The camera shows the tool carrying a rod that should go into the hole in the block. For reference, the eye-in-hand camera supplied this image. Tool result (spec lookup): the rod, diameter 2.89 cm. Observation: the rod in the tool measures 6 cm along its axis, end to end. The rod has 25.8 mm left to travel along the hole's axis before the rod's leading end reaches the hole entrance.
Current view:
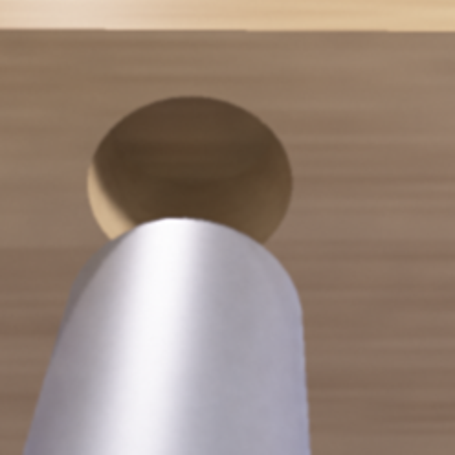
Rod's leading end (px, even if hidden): (185, 313)
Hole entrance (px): (190, 186)
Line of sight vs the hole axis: 35°
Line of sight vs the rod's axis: 38°
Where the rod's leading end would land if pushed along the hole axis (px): (190, 188)
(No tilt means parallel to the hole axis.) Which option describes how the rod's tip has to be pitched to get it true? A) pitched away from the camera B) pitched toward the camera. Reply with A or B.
B
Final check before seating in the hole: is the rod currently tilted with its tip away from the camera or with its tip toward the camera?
It is tilted with its tip 3° away from the camera.
